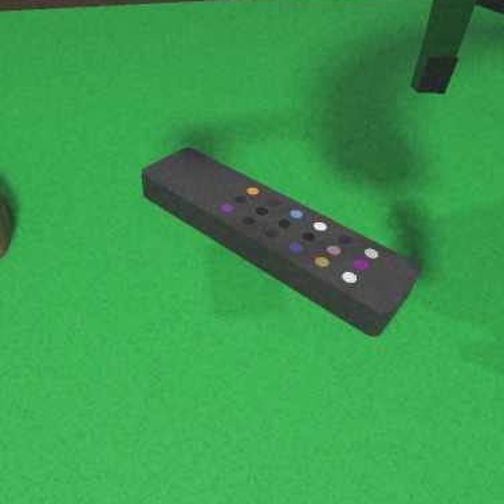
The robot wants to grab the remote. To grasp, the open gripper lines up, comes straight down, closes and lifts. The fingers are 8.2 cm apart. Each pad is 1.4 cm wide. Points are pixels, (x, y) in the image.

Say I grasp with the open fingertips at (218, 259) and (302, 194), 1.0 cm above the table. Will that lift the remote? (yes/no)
yes
